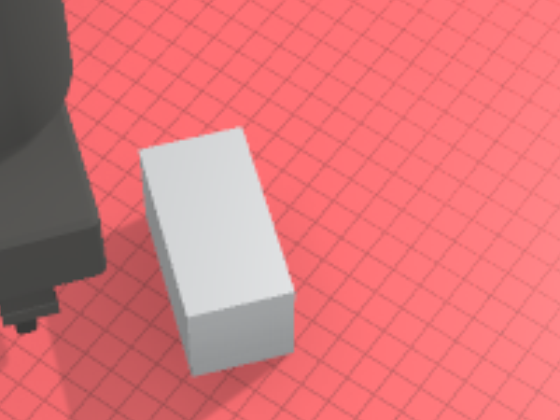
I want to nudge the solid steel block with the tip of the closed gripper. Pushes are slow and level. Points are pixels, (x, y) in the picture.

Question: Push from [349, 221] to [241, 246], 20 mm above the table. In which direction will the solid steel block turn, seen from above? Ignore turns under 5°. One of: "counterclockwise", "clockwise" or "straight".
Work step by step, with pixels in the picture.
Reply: In the picture, it goes mostly left.
The center of mass is at [216, 251].
The push's line passes through the center of mass.
Pushing left, through the center of mass, slides it with almost no turn.
Answer: straight
